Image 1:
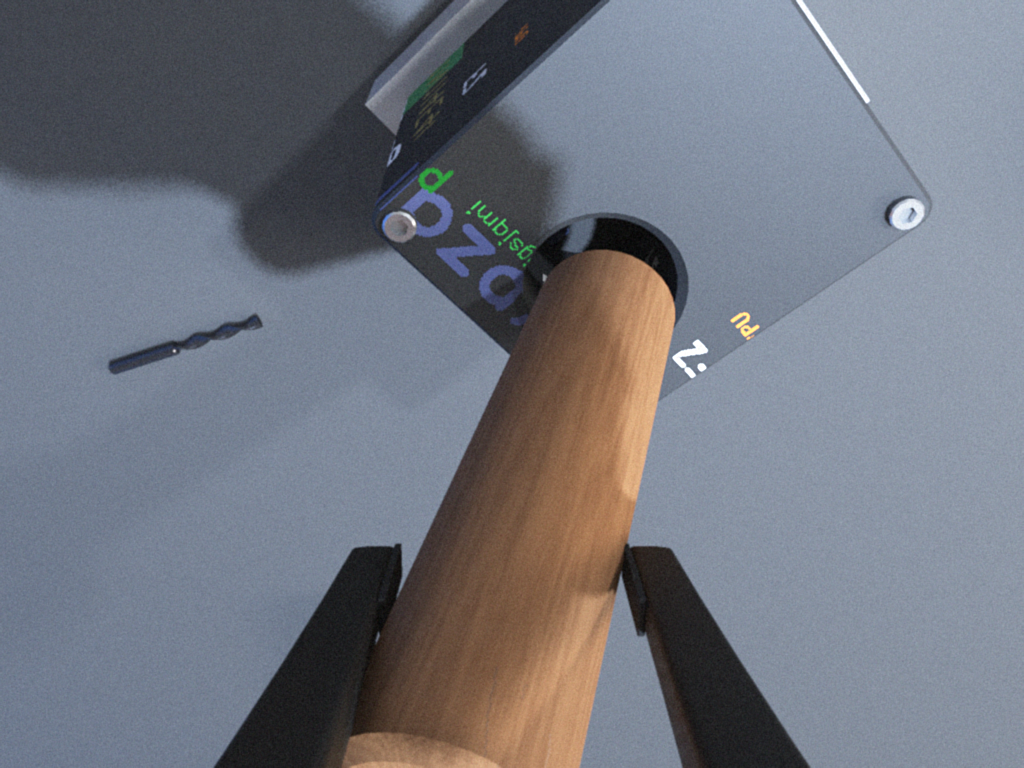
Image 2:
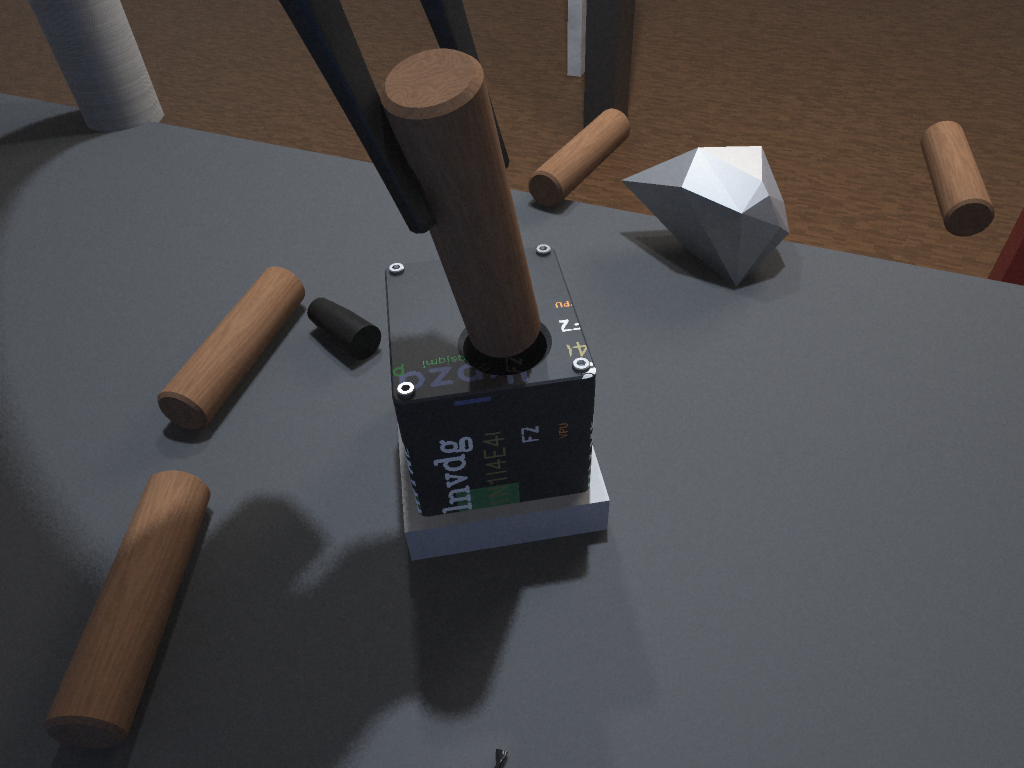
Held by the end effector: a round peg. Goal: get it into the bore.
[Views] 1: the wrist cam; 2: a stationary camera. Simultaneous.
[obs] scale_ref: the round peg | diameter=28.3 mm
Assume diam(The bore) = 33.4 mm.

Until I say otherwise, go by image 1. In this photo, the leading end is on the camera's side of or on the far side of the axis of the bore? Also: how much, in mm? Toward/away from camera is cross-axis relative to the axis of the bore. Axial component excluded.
Far side, 0.2 mm
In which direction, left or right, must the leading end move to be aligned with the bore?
Left
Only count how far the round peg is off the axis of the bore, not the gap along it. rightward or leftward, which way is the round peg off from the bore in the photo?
rightward
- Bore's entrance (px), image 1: [600, 293]
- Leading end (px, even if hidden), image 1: [607, 306]
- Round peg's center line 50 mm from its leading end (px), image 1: [556, 460]
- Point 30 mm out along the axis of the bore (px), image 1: [613, 373]
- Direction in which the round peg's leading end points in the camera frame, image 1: [0.25, -0.57, 0.78]
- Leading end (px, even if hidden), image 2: [505, 330]
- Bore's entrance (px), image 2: [504, 342]
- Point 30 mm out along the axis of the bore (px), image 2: [500, 281]
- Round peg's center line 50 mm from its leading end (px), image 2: [479, 242]
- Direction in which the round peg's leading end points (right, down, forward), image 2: [0.17, 0.53, 0.83]
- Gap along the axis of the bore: 5.5 mm
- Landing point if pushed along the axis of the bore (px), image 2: [506, 340]
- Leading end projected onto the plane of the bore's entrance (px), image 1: [605, 293]
